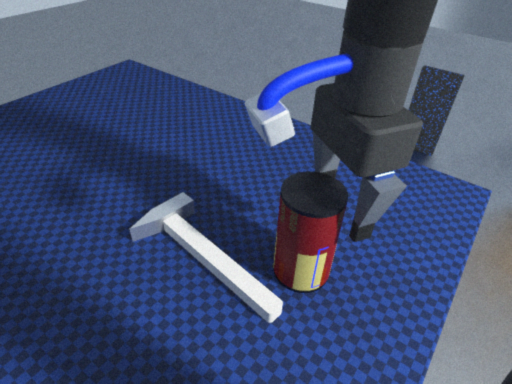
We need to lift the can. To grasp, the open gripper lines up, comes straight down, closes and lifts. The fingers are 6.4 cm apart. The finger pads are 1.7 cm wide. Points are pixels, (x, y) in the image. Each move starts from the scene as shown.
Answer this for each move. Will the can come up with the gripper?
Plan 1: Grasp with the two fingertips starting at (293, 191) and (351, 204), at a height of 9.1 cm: No
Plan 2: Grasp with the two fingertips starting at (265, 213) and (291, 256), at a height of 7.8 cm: No
